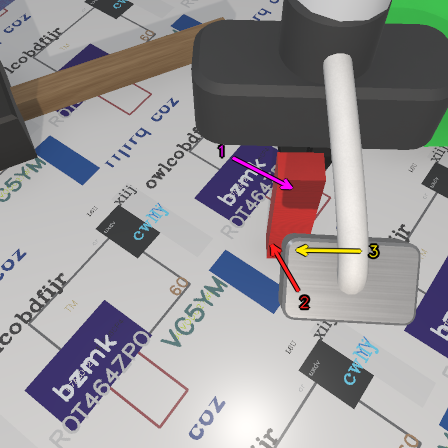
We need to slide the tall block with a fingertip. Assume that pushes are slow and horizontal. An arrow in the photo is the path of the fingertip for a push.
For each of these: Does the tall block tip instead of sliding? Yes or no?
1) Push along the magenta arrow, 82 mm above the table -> Yes
